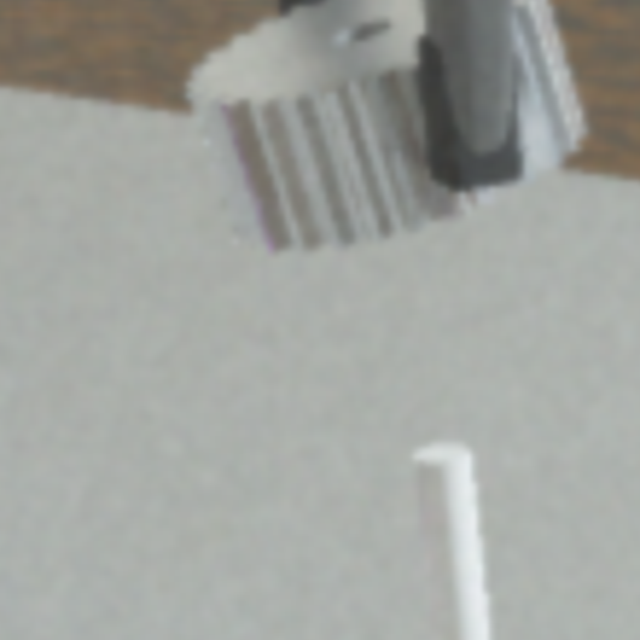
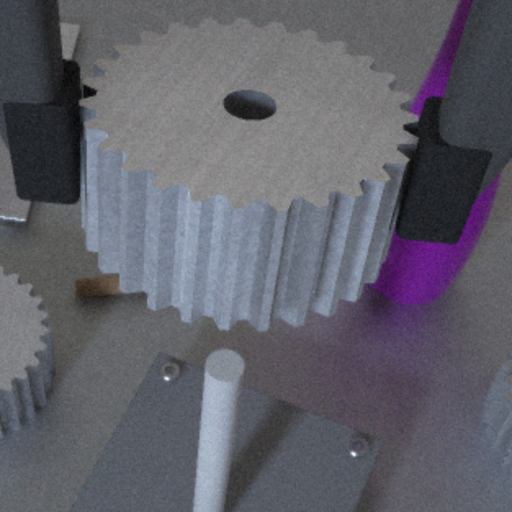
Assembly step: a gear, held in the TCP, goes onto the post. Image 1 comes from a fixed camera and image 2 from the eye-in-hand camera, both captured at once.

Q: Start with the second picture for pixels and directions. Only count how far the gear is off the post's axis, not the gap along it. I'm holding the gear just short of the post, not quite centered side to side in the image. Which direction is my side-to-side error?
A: Leftward.

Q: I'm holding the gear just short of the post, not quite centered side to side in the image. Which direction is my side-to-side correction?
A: Rightward.

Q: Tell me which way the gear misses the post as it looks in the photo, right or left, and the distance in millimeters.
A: Left, 0.9 millimeters

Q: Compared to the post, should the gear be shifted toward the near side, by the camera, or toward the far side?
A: Toward the near side, 0.7 mm.

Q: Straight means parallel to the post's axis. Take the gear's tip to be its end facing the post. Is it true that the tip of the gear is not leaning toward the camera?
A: No

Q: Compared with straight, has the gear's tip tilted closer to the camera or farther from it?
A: Closer to the camera.
